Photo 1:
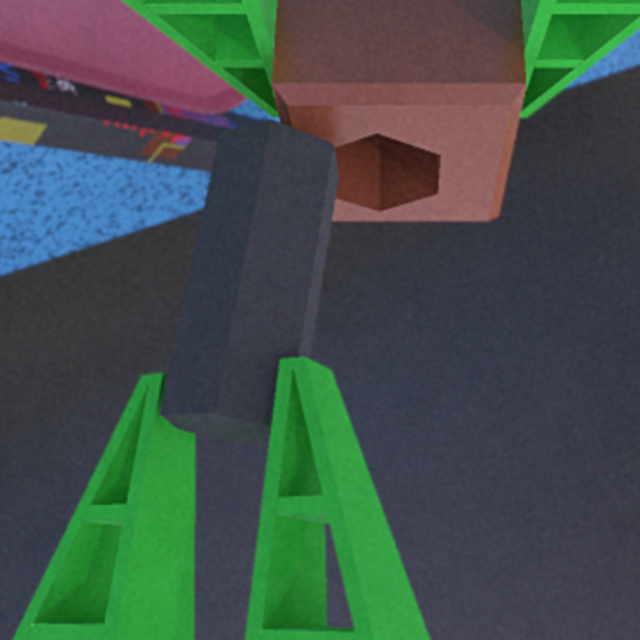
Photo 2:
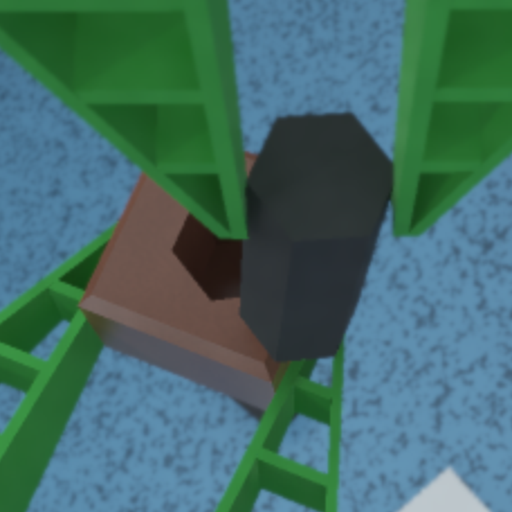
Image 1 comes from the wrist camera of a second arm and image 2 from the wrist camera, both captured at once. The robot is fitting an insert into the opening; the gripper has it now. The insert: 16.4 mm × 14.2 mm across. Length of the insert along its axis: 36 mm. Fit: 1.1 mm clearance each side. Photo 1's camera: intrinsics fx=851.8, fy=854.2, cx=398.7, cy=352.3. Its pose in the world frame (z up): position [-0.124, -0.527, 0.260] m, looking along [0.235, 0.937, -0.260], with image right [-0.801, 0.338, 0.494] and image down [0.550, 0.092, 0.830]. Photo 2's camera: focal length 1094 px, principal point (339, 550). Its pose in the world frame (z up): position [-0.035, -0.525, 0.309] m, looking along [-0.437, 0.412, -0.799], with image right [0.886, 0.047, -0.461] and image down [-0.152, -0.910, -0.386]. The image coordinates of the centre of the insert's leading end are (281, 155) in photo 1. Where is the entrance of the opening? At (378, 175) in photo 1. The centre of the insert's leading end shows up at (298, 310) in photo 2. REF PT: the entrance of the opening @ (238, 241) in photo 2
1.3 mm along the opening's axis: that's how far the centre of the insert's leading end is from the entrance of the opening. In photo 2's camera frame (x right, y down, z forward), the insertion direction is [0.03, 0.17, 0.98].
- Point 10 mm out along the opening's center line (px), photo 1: (377, 241)
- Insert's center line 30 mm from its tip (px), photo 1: (239, 381)
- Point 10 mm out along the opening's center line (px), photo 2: (228, 207)
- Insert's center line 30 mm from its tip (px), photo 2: (318, 202)
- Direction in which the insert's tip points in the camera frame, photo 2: [-0.11, 0.18, 0.98]
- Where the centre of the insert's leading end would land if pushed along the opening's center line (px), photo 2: (299, 314)
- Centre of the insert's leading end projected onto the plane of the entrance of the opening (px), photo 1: (281, 146)
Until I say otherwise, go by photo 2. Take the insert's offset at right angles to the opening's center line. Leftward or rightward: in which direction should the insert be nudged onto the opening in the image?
Leftward
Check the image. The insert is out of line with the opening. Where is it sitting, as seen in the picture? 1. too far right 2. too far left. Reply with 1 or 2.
1
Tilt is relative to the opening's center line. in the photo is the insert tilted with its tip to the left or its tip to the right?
left
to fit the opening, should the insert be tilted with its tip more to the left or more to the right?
right
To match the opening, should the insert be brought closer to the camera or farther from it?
Farther
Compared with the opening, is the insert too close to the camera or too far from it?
Too close
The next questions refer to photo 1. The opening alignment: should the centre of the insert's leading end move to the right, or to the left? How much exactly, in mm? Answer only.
Right, 13 mm
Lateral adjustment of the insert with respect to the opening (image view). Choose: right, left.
Right
